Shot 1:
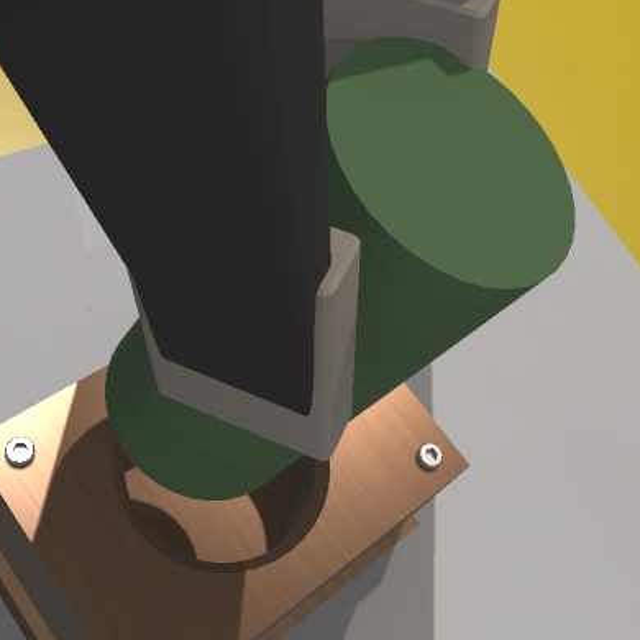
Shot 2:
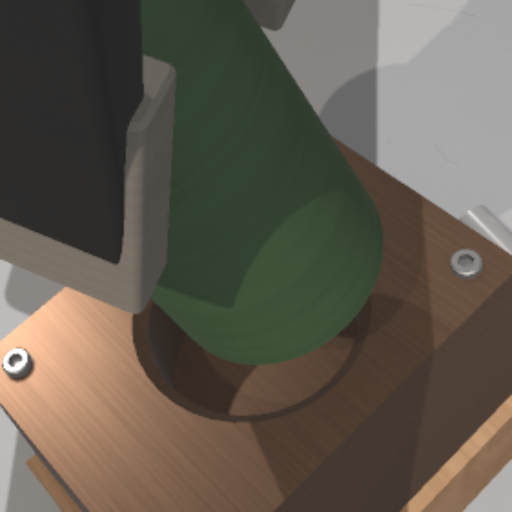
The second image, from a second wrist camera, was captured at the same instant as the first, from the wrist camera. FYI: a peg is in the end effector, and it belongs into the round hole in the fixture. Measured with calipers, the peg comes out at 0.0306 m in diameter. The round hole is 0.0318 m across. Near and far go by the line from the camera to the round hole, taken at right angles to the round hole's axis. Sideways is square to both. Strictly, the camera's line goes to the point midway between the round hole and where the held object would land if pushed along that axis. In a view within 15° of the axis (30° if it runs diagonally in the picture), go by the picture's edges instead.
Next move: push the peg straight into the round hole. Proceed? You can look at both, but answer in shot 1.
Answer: No. Tilt the peg's rear end 12° to the left and 7° toward the viewer, pivoting on its tip. Move the peg 7.0 mm to the right and 0.6 mm toward the viewer. Then push it straight in.
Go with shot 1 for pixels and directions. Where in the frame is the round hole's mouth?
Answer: (224, 460)
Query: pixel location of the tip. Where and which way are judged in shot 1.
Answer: (204, 400)
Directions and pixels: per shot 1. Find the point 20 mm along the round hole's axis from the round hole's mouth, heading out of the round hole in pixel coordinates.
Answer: (249, 414)
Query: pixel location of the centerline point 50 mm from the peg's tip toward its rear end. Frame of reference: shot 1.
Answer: (377, 232)
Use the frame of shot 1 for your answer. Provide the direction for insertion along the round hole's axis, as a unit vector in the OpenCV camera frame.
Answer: [-0.27, 0.52, 0.81]
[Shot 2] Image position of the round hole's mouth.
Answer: (248, 308)
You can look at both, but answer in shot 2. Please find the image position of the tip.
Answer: (273, 257)
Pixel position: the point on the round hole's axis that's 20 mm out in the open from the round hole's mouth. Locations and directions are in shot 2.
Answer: (220, 230)
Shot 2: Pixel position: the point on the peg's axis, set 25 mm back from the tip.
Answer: (191, 156)
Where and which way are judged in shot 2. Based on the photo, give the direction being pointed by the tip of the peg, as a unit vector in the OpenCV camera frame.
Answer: [0.47, 0.59, 0.65]
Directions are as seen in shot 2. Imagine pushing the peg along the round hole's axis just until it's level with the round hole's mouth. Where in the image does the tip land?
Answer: (292, 320)
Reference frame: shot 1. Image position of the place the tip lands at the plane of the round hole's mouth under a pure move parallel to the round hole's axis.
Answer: (187, 438)
